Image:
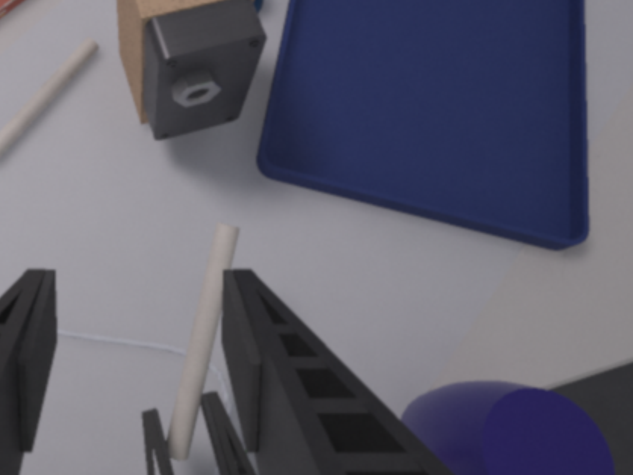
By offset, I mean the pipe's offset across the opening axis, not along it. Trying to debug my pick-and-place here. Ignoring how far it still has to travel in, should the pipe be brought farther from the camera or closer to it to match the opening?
Closer
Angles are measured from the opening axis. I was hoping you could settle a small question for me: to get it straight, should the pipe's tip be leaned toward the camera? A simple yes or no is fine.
No
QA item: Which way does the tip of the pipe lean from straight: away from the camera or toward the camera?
The tip leans 12° toward the camera.
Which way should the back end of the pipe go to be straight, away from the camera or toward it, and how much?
Toward the camera, 12 degrees.
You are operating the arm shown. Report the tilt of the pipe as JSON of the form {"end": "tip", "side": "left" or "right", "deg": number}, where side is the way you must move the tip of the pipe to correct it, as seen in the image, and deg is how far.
{"end": "tip", "side": "left", "deg": 32}
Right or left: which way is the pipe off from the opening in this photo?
It's off to the left.
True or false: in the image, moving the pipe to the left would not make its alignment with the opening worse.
False
